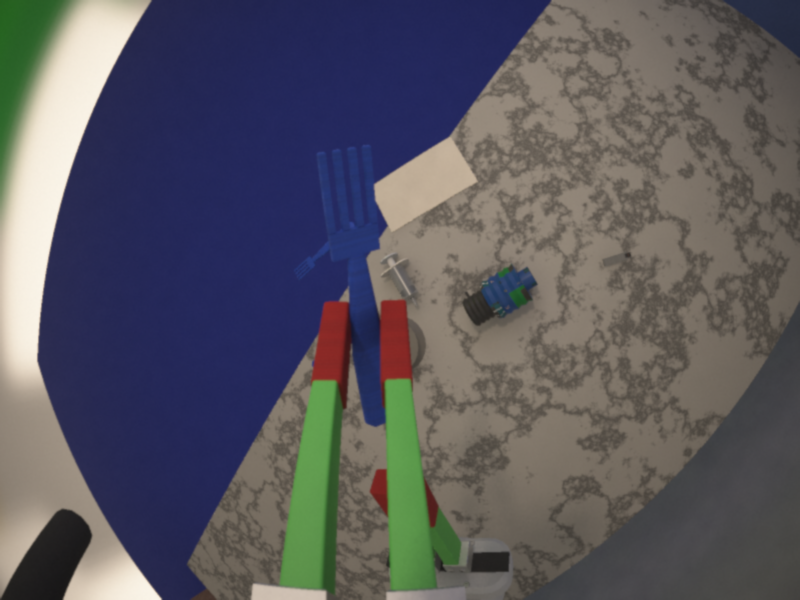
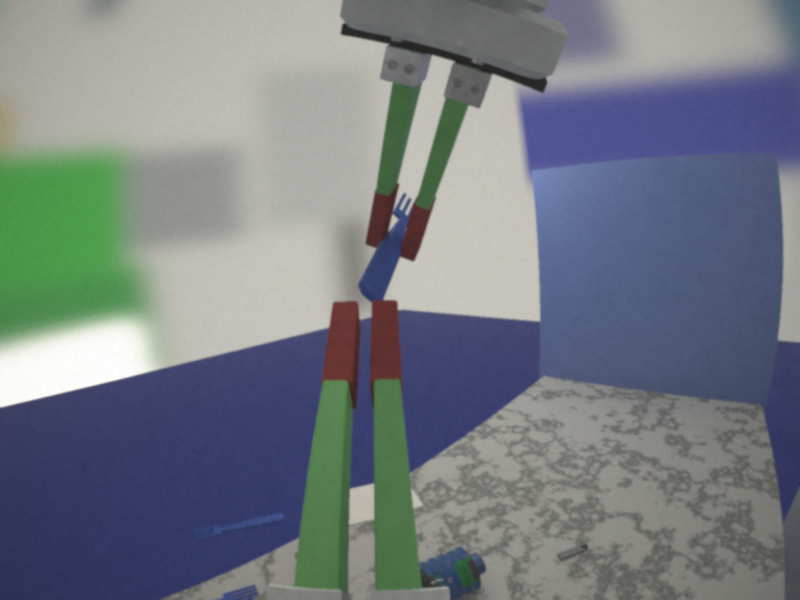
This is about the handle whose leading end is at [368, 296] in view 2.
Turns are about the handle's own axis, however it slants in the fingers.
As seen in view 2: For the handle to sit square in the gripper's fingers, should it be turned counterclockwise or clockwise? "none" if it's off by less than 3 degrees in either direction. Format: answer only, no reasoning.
counterclockwise
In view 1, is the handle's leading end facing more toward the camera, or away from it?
away
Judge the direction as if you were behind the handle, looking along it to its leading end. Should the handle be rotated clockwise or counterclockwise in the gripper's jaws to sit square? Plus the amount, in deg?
clockwise, 28.0 degrees
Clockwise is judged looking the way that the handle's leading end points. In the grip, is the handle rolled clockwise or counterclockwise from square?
counterclockwise
